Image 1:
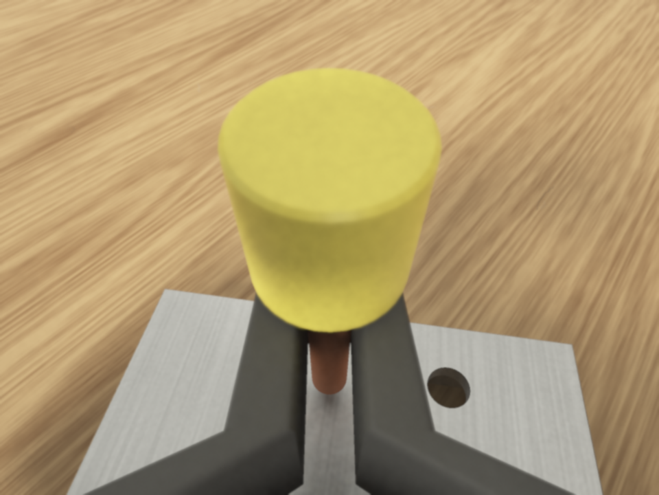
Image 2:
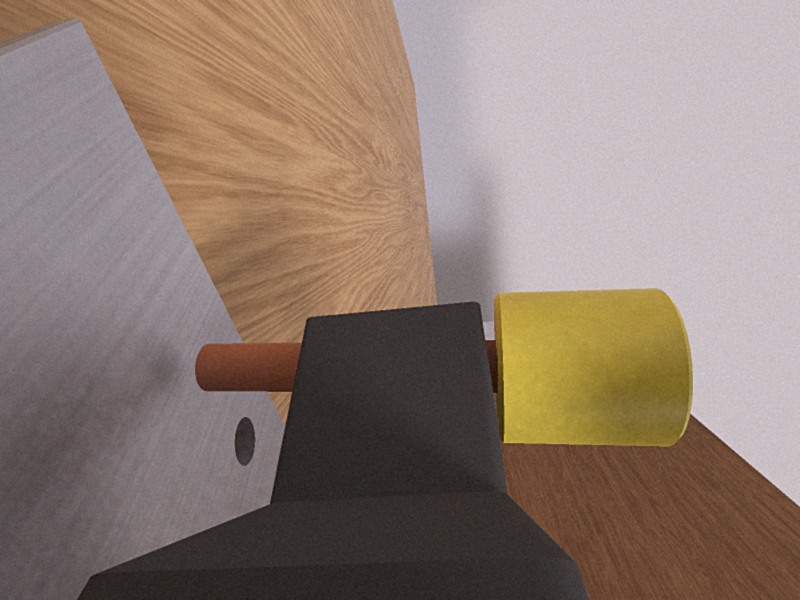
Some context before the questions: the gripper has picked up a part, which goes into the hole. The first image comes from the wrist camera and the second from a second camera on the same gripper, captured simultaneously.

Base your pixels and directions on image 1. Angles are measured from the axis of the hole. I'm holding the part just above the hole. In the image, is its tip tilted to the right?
No
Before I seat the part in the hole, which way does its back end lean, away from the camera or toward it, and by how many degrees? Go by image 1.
Toward the camera, by 5 degrees.
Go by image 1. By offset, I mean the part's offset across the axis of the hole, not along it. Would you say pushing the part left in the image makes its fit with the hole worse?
Yes
